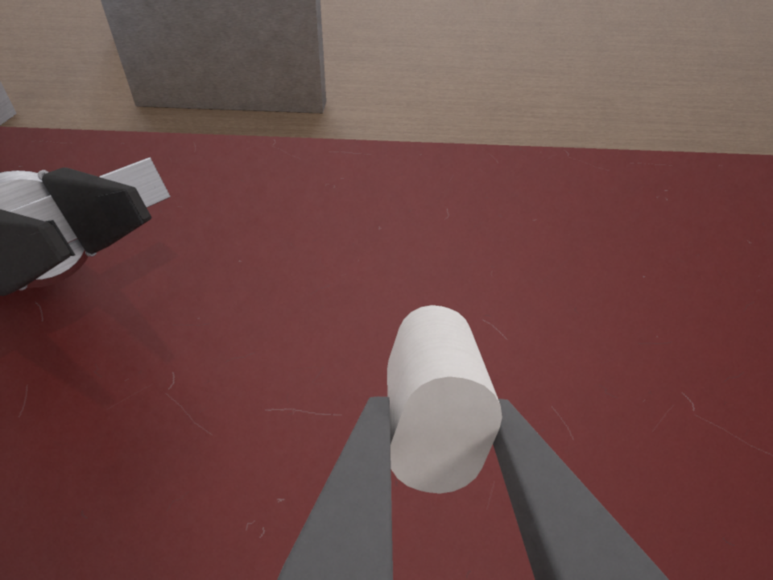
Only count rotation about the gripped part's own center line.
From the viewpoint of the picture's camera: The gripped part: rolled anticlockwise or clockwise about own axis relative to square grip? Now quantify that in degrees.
Clockwise, 15 degrees
